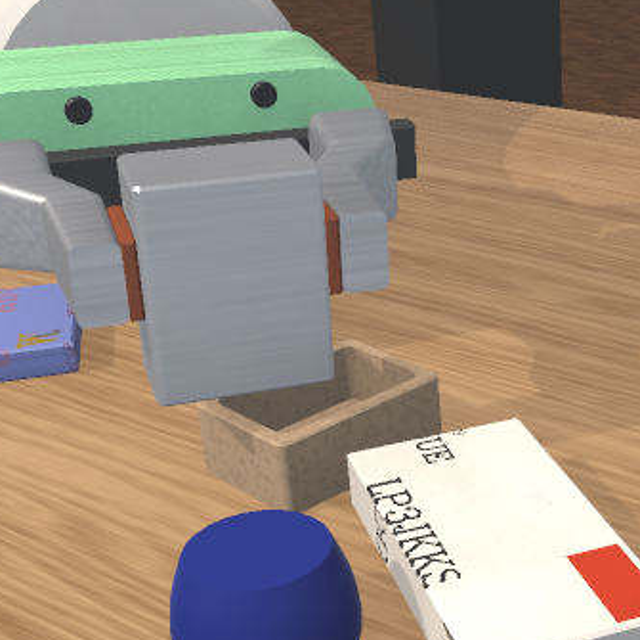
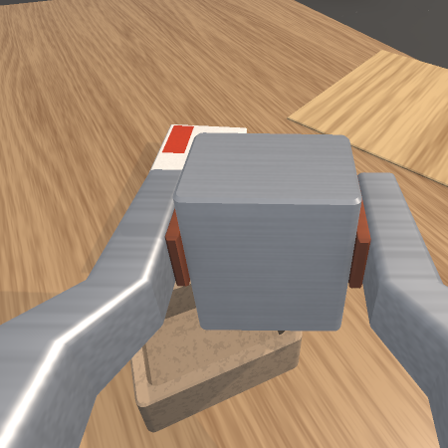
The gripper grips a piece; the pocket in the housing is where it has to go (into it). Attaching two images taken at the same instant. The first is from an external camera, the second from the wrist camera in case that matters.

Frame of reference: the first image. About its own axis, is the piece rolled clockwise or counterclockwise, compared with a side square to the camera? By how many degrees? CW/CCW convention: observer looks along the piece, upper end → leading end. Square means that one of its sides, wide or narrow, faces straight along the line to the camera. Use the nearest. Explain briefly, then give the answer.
Across its leading end, its midline runs from [153, 384] to [319, 359]
Square to the camera, that would run from [153, 379] to [322, 364]
So it's rolled about 9° counterclockwise
=> counterclockwise, 9°
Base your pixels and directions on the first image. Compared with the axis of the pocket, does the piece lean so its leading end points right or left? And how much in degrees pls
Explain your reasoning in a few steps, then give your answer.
Leading end at [238, 371]
30 mm back along its center line: [222, 201]
If it were straight, that would be at [213, 201]
The difference has a component of 8.0 px right
At about 6.39 px/mm, that's 8.0 / 6.39 = 1.3 mm
Its upper end leans asin(1.3 / 30) = 2° that way, so its leading end points left
=> left, 2°
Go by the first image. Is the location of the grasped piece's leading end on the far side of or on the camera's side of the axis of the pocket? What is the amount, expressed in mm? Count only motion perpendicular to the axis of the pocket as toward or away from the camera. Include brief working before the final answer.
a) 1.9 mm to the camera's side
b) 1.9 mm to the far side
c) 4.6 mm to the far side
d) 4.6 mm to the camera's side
The first image: leading end at [238, 371], pocket at [318, 387]
The second image: leading end at [272, 291], pocket at [211, 316]
Let g be the gap along the axis, d the offset away from the first image's camera, and s the offset to the right in the first image
s ≈ -13.2 mm
In the first image it looks 4.1 mm out along the axis: 0.9 g + 0.43 d + 0.01 s = 4.1
In the second image it looks 2.4 mm out along the axis: 0.51 g - 0.78 d + 0.36 s = 2.4
Solving: g = 6.9 mm, d = -4.6 mm
=> d
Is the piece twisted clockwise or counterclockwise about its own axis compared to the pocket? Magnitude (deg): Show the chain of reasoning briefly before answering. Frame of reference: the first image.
Across its leading end, its midline runs from [153, 384] to [319, 359]
Matched to the pocket, that would run from [167, 398] to [304, 347]
So it's rolled about 25° clockwise
=> clockwise, 25°
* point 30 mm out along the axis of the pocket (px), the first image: [299, 225]
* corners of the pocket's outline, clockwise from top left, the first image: [212, 400], [348, 345], [421, 374], [283, 436]
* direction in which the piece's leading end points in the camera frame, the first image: [-0.01, 0.89, 0.46]
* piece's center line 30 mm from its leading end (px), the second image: [270, 191]
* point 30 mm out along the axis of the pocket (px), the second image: [200, 227]
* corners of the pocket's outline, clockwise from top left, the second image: [135, 302], [258, 261], [289, 330], [148, 389]
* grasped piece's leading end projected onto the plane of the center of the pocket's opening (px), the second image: [271, 308]
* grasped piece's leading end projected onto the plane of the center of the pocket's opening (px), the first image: [243, 408]
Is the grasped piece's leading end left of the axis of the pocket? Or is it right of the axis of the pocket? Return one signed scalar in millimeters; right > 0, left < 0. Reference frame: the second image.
13.9
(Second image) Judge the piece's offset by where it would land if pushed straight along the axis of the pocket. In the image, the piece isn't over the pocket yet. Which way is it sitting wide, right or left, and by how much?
Right, 13.9 mm
